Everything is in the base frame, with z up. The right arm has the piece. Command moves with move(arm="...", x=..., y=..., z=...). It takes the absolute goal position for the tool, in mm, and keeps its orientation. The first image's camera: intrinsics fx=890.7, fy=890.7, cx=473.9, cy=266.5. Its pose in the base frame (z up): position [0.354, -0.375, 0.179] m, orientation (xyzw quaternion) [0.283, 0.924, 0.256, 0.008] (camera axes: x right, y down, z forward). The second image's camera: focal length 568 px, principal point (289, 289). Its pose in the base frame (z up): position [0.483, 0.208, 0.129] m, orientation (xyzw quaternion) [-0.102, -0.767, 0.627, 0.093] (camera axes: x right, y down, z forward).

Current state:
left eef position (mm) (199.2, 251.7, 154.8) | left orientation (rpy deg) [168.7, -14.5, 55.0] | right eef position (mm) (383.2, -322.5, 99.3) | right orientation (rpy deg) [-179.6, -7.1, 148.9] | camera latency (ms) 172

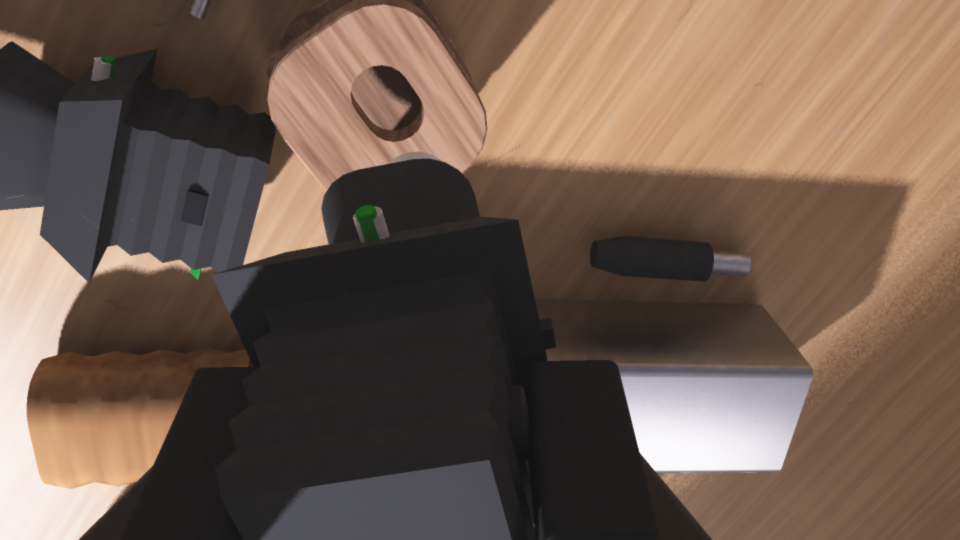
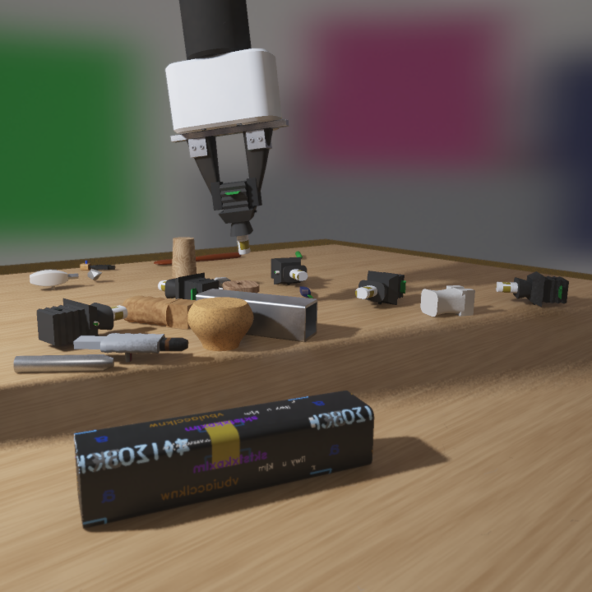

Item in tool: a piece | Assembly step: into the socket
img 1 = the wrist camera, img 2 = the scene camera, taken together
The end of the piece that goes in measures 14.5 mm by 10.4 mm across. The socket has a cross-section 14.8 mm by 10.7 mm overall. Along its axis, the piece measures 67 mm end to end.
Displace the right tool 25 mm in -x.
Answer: move(arm="right", x=358.2, y=-322.5, z=99.3)
